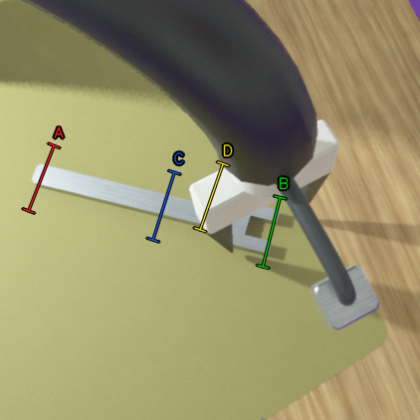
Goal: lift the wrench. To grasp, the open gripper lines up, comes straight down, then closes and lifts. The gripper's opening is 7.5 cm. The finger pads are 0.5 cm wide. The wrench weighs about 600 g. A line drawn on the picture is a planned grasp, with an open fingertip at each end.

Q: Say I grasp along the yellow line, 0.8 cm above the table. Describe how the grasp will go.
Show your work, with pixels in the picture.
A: Open fingertips: (200, 229) and (223, 163)
Way in: clear.
The fingers overlap it by 0.4 cm from their tips.
Width at the pads: 2.1 cm
Once gripped, the pads press on it about 10° from head-on.
Weight: about 600 g
Center of mass: (164, 206), 4.3 cm horizontally from the middle of where it's gripped
That's more twist than the pads can resist.
Answer: It swings in the fingers, since they grip too far from its center of mass.
